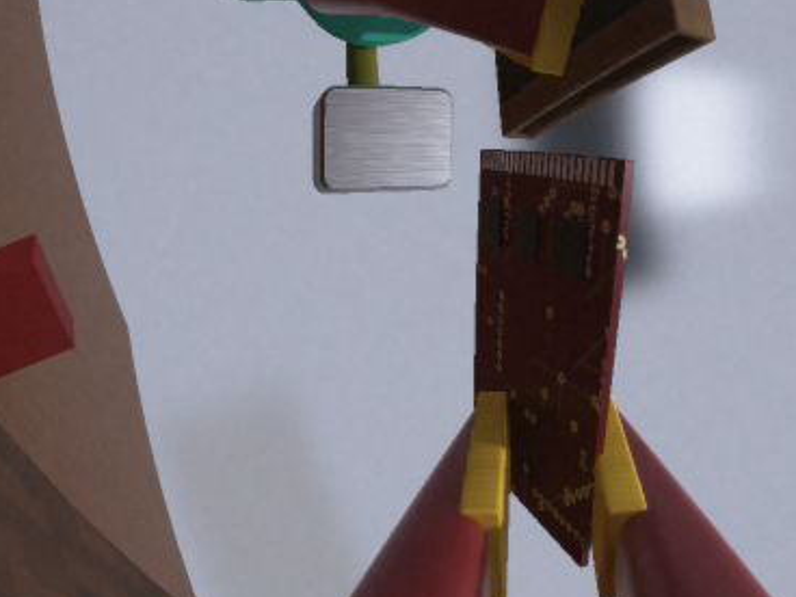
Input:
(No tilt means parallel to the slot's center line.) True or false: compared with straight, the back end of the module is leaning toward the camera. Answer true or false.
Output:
false

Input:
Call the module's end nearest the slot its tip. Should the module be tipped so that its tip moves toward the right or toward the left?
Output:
Its tip should move toward the left.

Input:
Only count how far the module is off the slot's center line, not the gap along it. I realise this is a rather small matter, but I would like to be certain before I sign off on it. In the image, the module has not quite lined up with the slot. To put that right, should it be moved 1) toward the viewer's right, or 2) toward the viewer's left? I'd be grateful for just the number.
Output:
1
